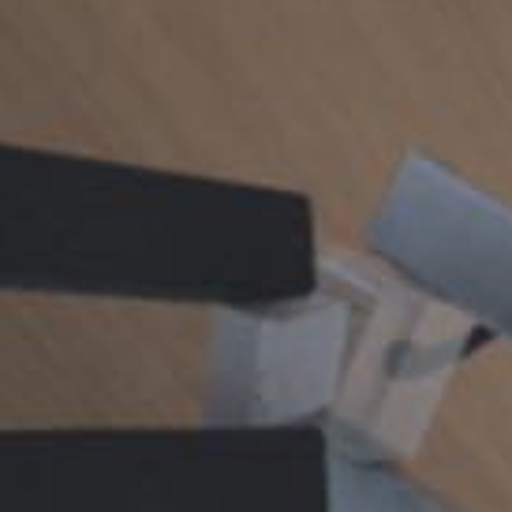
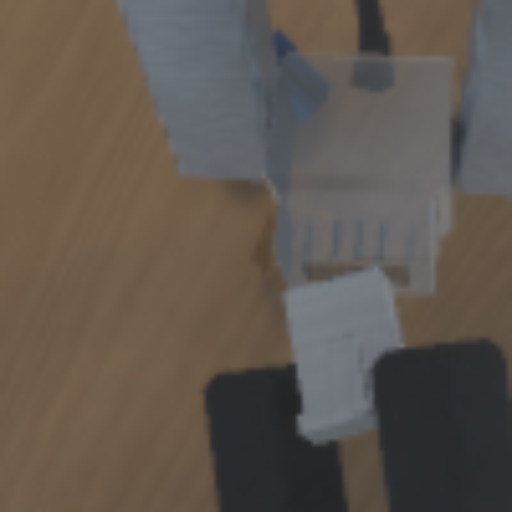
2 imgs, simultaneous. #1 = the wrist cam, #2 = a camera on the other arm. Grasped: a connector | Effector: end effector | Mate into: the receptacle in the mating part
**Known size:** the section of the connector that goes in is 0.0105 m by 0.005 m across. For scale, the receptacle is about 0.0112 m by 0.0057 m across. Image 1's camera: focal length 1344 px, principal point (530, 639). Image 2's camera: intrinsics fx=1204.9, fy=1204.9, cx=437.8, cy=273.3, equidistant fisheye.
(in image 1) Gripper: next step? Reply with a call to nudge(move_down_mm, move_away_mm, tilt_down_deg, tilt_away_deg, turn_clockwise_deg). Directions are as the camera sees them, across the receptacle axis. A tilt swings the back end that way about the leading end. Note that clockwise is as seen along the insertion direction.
nudge(0.5, 3.3, -14, -5, 8)
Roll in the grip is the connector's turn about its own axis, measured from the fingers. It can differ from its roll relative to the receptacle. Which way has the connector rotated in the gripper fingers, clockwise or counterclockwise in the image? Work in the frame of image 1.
Clockwise
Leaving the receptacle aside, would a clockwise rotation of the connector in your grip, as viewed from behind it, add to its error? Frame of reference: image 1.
Yes
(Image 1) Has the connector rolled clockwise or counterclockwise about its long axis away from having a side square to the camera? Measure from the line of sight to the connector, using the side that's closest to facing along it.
Clockwise
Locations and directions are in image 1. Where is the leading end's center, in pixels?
(322, 345)
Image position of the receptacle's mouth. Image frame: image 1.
(305, 348)
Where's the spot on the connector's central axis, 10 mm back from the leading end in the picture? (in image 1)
(265, 363)
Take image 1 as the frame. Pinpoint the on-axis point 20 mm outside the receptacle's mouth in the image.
(199, 334)
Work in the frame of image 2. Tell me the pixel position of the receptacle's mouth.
(356, 274)
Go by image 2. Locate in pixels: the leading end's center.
(337, 285)
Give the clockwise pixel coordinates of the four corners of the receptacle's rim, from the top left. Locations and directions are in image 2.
(301, 263), (406, 266), (409, 285), (308, 282)
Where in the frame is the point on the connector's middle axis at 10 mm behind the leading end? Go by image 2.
(354, 375)
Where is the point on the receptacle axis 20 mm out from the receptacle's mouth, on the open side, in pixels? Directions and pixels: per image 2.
(342, 456)
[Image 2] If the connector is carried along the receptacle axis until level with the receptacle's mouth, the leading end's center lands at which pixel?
(338, 264)
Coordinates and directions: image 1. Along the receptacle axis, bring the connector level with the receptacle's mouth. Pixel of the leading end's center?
(334, 347)
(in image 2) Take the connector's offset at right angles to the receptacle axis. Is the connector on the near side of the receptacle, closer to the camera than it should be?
Yes
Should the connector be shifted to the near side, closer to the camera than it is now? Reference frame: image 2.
No
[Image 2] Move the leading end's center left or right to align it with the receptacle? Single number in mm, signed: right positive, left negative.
1.9
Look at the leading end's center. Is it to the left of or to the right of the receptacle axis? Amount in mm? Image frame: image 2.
1.9 mm left
